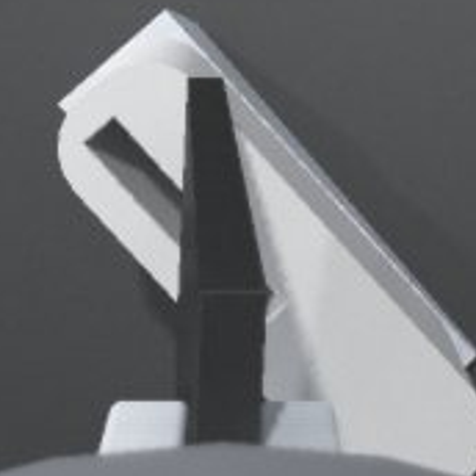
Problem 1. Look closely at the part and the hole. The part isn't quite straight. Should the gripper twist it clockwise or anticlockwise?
anticlockwise
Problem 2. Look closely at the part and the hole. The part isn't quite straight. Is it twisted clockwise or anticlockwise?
clockwise
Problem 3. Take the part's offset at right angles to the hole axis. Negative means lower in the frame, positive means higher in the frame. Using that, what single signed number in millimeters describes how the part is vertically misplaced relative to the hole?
+5.1 mm
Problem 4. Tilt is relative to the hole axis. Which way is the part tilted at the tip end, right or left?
Left
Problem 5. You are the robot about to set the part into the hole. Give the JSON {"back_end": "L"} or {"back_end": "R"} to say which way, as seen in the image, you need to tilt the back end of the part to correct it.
{"back_end": "L"}
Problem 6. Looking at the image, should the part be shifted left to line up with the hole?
Yes
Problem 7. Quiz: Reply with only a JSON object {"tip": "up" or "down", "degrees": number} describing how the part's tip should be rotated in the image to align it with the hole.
{"tip": "down", "degrees": 3}
